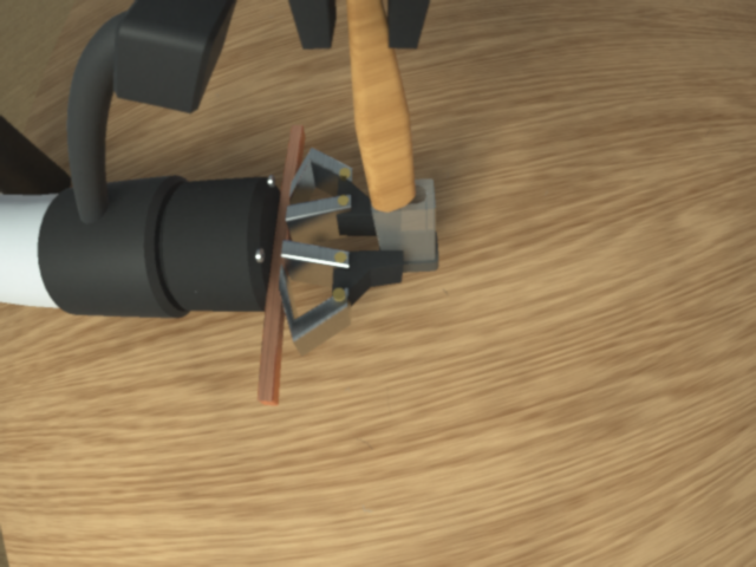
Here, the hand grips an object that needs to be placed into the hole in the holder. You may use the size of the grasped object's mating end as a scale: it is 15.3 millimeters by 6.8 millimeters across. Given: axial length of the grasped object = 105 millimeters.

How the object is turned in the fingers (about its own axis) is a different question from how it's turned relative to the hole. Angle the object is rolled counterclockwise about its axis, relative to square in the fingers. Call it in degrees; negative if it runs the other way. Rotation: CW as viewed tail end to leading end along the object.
21
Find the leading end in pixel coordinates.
(394, 204)
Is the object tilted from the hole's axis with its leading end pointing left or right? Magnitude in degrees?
0 degrees
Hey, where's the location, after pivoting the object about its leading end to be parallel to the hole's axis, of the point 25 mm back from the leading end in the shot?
(387, 155)
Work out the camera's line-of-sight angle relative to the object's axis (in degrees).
36
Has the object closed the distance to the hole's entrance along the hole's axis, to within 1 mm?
Yes
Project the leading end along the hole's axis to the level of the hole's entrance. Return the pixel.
(394, 205)
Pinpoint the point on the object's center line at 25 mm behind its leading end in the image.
(387, 155)
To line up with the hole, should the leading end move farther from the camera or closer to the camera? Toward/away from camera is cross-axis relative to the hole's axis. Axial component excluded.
Farther
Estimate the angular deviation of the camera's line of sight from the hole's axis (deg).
37
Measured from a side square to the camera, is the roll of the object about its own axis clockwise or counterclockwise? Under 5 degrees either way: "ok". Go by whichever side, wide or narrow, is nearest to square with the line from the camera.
Counterclockwise
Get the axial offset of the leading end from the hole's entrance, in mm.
0
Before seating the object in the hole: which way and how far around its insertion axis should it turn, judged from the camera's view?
clockwise 21°
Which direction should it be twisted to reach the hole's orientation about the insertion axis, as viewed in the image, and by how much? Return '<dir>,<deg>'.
clockwise,21
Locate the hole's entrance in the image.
(403, 195)
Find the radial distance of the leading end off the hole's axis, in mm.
5
